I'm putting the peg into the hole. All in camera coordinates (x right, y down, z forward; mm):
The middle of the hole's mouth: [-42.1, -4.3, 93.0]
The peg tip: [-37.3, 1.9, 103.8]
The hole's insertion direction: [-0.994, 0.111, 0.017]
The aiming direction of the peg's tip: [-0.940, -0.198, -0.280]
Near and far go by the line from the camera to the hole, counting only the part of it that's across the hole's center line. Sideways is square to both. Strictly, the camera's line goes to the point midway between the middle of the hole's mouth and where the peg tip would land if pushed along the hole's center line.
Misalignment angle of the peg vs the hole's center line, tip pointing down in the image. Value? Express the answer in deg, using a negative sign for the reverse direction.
-19

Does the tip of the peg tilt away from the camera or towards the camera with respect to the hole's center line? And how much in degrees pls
towards, 17°

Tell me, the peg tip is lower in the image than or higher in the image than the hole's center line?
lower

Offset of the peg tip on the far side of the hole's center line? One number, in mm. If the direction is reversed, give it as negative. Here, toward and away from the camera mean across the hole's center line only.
10.5
